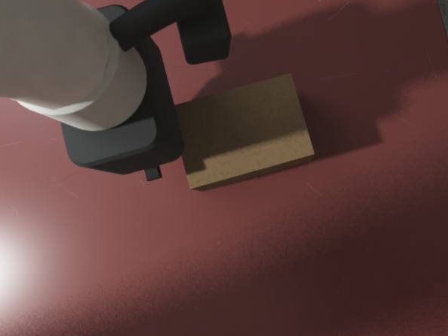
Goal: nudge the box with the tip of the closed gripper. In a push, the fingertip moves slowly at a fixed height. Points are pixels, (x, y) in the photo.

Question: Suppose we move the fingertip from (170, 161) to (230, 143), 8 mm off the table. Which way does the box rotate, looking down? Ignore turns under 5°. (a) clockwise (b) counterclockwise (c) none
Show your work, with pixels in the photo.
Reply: In the photo, it goes mostly right.
The center of mass is at (244, 135).
The push's line passes through the center of mass.
Pushing right, through the center of mass, slides it with almost no turn.
Answer: c
